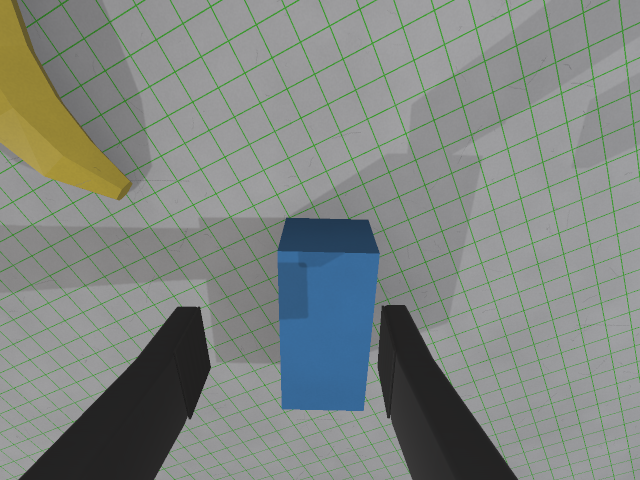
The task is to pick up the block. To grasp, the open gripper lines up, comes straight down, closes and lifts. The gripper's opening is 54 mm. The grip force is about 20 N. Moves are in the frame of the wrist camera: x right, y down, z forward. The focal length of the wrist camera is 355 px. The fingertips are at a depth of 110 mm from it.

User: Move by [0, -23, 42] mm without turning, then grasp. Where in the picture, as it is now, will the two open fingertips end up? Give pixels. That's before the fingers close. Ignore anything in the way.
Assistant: [237, 258] and [363, 257]

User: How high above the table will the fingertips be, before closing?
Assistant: 15 mm

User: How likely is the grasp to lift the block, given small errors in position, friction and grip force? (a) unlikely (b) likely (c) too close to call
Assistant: a

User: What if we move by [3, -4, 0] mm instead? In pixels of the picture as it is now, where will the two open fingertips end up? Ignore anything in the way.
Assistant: [214, 324] and [387, 322]

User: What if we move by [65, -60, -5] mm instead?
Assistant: [418, 142] and [600, 140]

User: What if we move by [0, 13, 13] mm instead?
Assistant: [217, 365] and [373, 364]

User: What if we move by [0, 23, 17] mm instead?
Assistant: [221, 388] and [371, 387]

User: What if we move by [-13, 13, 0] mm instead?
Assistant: [165, 379] and [338, 378]

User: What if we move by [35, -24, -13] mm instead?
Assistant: [317, 265] and [514, 263]

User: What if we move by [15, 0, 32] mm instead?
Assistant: [268, 316] and [402, 315]
